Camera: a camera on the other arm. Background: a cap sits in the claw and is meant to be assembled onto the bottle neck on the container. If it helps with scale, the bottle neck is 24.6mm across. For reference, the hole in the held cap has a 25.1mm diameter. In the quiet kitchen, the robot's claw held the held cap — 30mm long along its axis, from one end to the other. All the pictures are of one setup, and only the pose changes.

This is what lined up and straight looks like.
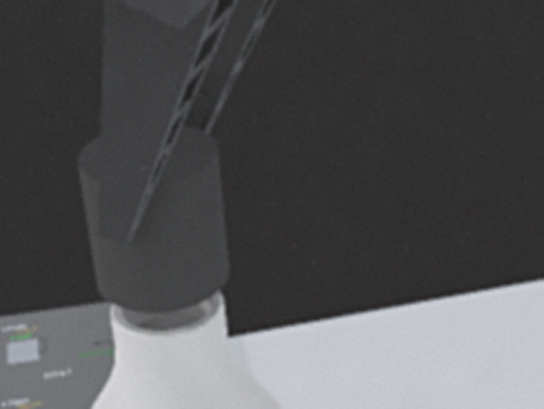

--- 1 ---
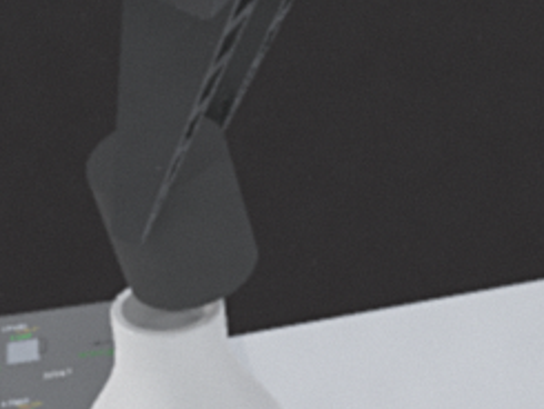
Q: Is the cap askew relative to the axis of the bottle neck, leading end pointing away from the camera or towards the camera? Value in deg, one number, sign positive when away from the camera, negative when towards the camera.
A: 6

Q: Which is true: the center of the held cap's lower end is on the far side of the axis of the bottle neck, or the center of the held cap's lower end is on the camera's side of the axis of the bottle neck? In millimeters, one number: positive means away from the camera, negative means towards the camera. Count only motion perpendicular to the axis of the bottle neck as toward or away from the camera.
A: -3.0

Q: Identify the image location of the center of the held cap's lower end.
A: (193, 267)

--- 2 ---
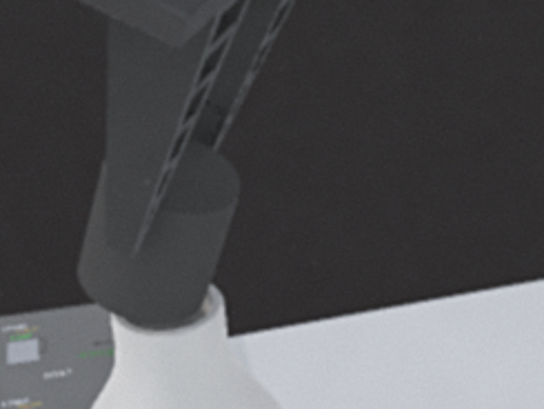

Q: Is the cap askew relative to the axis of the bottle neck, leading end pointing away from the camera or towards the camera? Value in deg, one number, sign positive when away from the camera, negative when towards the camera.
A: 9

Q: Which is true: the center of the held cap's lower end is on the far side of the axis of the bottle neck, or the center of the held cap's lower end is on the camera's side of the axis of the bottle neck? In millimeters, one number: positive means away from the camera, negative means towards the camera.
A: 2.9

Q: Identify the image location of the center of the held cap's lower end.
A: (142, 281)

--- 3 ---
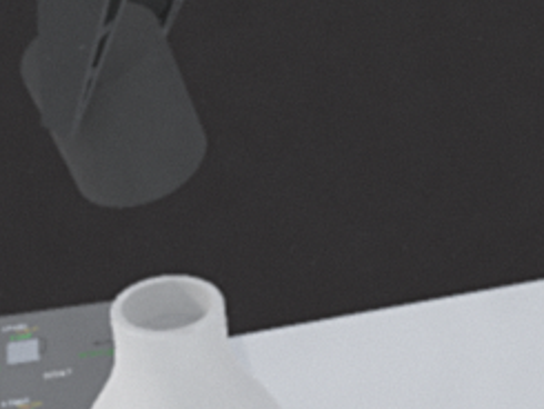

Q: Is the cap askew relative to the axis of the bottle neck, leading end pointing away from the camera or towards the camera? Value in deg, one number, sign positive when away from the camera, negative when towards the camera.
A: 11

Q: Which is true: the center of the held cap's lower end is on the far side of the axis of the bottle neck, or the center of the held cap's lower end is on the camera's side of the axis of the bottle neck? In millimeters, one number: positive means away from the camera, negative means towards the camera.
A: 5.8

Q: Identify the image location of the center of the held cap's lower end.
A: (141, 160)

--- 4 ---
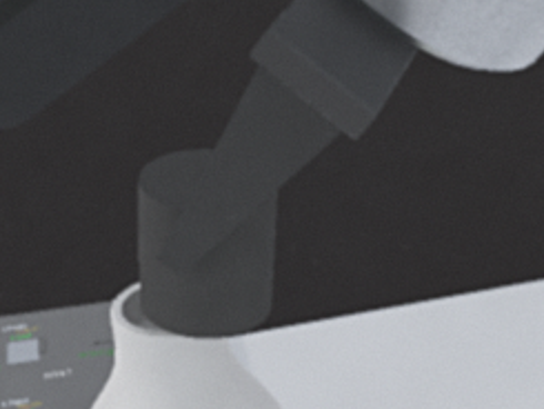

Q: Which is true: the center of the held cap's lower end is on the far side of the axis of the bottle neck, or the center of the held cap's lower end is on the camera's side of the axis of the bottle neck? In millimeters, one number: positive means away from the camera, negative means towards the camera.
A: -3.7

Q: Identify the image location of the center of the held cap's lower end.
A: (205, 303)
